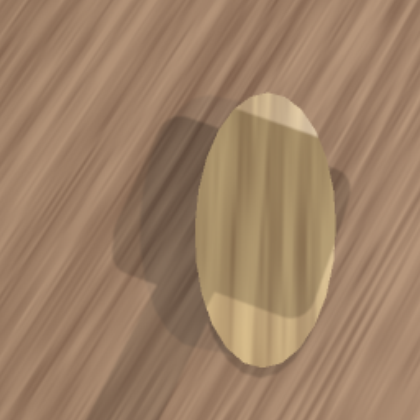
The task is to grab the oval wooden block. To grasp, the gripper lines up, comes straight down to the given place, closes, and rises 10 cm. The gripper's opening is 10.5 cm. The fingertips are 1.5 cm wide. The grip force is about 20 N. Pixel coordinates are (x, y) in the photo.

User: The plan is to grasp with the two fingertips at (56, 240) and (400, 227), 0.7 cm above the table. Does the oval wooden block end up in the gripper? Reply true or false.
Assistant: true
